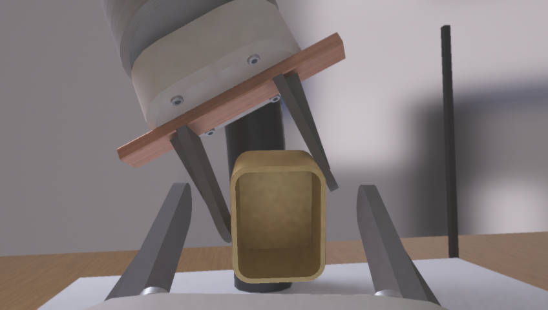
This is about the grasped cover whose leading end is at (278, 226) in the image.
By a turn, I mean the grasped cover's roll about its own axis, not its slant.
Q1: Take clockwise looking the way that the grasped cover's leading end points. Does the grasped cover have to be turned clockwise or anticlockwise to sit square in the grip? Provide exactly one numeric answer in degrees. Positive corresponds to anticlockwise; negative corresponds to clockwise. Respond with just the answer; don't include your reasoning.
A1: -26.7
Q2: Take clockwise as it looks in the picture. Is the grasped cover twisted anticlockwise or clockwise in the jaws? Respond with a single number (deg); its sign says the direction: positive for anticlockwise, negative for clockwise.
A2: -26.7
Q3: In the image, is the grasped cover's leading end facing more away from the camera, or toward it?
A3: Toward
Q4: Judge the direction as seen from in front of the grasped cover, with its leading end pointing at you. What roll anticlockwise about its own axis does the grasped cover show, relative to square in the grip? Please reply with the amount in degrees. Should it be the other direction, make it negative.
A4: -26.7
